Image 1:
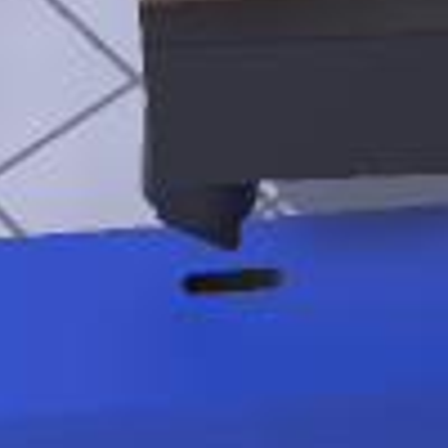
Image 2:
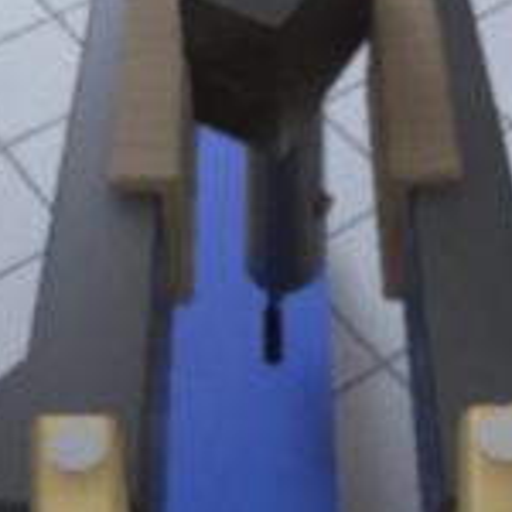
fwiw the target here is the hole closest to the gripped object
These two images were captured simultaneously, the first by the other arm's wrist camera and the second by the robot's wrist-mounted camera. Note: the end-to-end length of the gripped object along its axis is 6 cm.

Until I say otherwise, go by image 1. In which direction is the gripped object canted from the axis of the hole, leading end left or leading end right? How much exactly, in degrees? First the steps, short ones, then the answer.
Leading end at (197, 231)
10 mm back along its center line: (200, 164)
If it were straight, that would be at (193, 165)
The difference has a component of 7.3 px right
At about 10.86 px/mm, that's 7.3 / 10.86 = 0.7 mm
Its top leans asin(0.7 / 10) = 4° that way, so its leading end points left
Answer: Left, 4°

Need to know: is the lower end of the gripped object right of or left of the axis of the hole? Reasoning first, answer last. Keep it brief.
Leading end at (197, 231), hole at (232, 280)
Gap along the axis ≈ 5.8 mm
Pushed straight in, it lands at (199, 267)
Its miss has a component of 32.4 px left
Scale that way ≈ 10.16 px/mm
Offset = 32.4 / 10.16 = 3.2 mm
Answer: Left

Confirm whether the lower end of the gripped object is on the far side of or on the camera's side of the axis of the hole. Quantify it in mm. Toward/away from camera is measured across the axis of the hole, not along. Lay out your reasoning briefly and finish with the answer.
Image 1: leading end at (197, 231), hole at (232, 280)
Image 2: leading end at (286, 287), hole at (273, 334)
Let g be the gap along the axis, d the offset away from image 1's camera, and s the offset to the right in image 1
s ≈ -3.2 mm
In image 1 it looks 4.8 mm out along the axis: 0.59 g + 0.81 d + 0.01 s = 4.8
In image 2 it looks 1.9 mm across the axis (right is positive): 1.0 d - 0.05 s = 1.9
Solving: g = 5.8 mm, d = 1.7 mm
Answer: Far side, 1.7 mm

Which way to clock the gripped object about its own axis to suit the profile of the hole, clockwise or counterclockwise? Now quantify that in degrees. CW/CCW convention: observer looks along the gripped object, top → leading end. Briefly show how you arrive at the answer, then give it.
Across its leading end, its midline runs from (159, 215) to (235, 247)
Matched to the hole, that would run from (155, 233) to (239, 230)
So it's rolled about 31° clockwise
Answer: Counterclockwise, 31°

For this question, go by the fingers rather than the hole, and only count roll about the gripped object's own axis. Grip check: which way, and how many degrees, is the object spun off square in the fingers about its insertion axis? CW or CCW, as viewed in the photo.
CW 31°
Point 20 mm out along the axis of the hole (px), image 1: (227, 149)
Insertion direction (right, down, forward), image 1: [0.01, 0.47, 0.88]
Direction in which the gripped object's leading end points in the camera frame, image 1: [-0.06, 0.48, 0.87]
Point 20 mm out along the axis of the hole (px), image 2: (269, 236)
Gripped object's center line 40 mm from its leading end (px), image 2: (284, 77)
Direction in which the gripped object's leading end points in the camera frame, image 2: [0.00, 0.74, 0.68]
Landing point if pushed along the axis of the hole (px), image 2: (287, 314)
